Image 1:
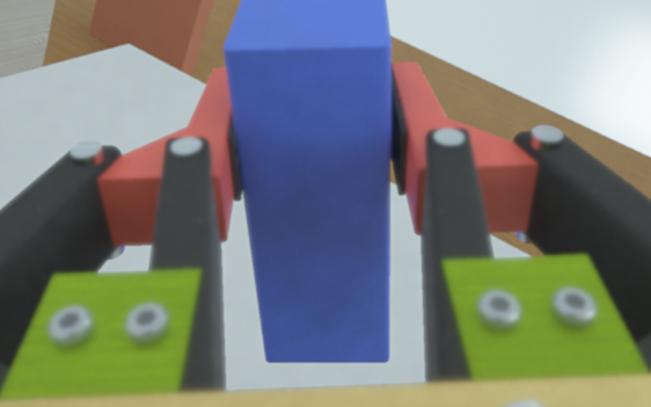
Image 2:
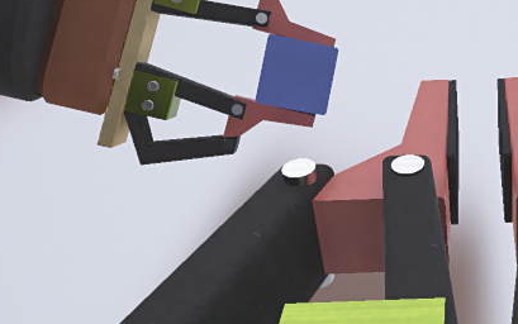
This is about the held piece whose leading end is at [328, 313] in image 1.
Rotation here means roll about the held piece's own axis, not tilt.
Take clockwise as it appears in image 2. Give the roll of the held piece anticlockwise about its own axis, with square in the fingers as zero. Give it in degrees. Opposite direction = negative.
4
